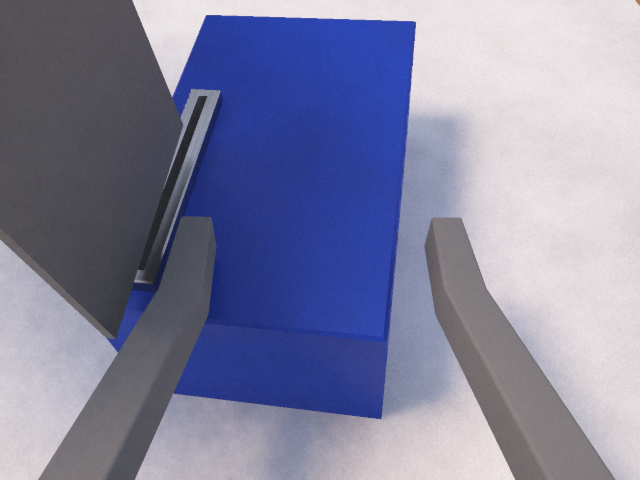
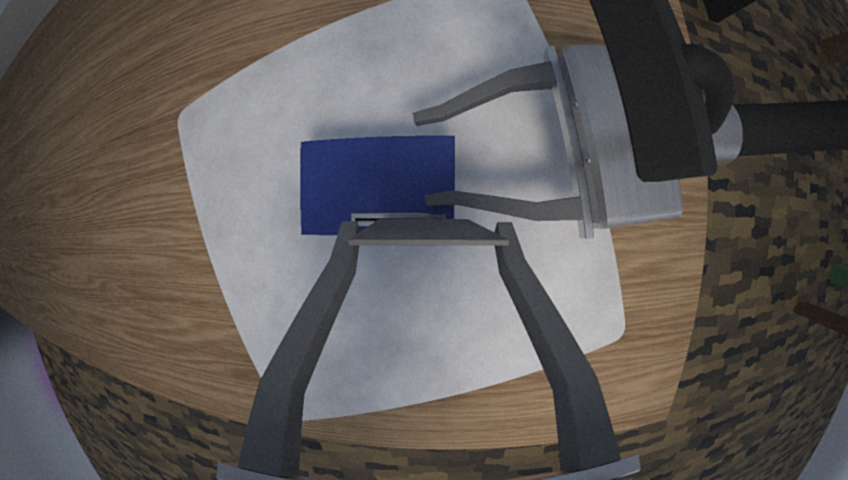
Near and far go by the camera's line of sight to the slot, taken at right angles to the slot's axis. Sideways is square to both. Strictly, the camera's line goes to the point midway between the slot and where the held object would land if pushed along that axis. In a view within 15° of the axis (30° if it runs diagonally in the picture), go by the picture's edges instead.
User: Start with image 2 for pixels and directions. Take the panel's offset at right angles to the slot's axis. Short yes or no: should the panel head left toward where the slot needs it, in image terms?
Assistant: Yes

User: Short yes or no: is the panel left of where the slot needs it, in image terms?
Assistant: No

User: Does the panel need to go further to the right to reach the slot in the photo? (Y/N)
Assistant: N

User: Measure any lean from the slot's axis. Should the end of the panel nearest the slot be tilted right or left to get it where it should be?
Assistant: right
